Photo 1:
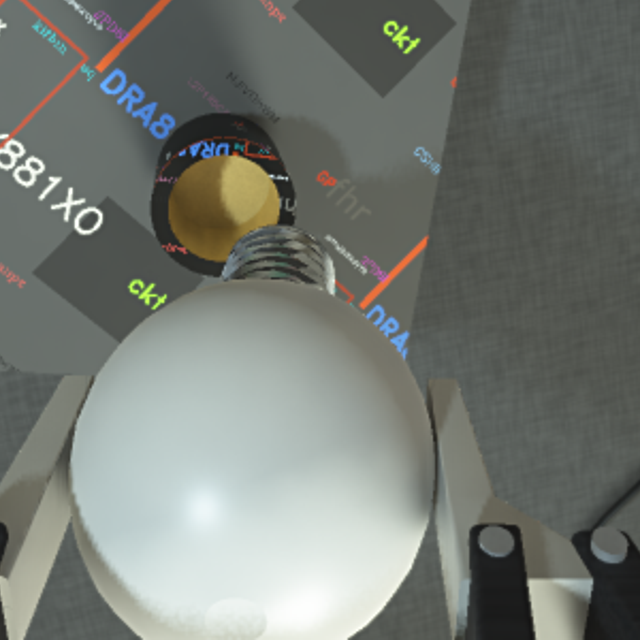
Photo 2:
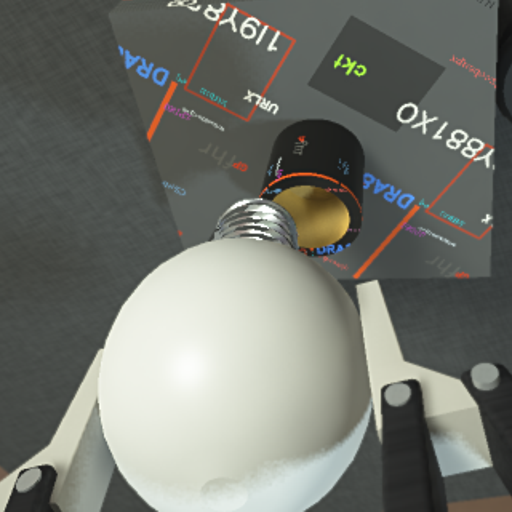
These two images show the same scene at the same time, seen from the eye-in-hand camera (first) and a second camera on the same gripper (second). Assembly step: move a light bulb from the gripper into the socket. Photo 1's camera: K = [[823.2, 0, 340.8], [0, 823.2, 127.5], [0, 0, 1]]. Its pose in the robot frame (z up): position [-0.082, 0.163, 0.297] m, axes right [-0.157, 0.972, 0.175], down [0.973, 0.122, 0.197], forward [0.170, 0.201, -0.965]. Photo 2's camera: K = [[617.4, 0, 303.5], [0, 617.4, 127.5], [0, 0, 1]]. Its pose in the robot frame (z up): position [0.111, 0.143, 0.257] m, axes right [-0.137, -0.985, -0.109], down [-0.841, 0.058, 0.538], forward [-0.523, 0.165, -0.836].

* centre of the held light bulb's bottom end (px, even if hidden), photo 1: (279, 270)
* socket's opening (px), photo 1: (224, 208)
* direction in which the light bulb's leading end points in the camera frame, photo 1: [-0.01, -0.36, 0.93]
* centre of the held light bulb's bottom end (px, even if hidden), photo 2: (257, 232)
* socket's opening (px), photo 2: (308, 218)
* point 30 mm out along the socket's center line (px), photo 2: (298, 284)
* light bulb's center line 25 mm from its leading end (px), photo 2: (251, 280)
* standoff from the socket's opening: 16 mm
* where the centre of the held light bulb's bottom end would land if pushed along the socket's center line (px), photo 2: (265, 199)
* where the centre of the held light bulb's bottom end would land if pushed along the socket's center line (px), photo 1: (272, 247)

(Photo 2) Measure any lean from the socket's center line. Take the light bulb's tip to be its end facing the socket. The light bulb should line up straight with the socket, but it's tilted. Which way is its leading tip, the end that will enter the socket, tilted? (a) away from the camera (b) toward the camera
a

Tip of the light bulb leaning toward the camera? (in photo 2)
No

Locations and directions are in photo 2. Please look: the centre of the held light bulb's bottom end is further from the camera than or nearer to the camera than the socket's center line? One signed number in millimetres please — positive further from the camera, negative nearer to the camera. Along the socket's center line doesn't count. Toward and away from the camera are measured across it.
-4

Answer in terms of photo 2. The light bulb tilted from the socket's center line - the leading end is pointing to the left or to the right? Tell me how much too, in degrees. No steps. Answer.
4° left

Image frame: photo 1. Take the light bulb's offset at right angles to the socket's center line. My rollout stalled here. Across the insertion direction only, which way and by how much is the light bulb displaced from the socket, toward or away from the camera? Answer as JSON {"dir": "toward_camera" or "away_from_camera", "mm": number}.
{"dir": "away_from_camera", "mm": 13}

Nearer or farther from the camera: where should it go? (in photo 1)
nearer
